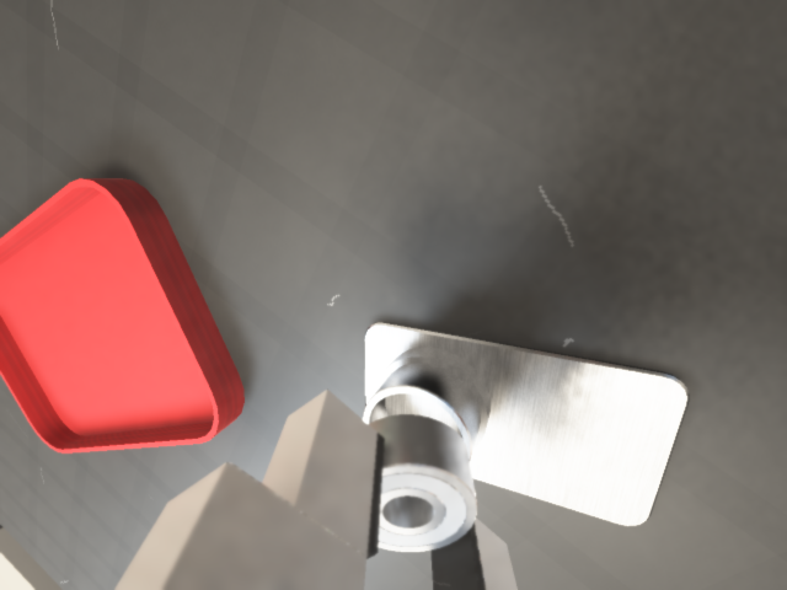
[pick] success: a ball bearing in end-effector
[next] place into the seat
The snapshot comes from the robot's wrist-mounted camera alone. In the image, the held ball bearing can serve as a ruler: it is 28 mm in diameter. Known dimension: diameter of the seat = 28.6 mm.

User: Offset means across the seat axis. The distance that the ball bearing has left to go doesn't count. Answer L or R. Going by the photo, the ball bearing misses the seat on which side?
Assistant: R
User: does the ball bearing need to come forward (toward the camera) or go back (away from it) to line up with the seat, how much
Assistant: back, 8 mm
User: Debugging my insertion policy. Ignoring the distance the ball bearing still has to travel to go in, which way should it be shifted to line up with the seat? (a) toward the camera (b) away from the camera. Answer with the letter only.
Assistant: b
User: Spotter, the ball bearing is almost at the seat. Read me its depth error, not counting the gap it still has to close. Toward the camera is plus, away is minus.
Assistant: +8 mm
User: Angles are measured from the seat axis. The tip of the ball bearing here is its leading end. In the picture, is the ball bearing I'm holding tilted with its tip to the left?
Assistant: Yes
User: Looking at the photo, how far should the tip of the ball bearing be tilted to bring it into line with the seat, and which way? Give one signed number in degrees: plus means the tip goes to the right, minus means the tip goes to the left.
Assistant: 22°
